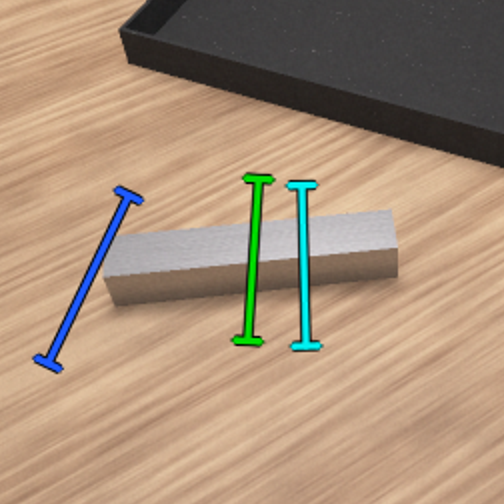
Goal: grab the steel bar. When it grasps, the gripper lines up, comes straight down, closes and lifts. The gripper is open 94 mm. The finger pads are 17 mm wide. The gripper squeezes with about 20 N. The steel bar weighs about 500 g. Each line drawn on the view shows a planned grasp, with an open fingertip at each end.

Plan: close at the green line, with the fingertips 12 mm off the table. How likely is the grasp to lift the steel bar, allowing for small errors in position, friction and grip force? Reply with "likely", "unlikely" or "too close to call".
likely
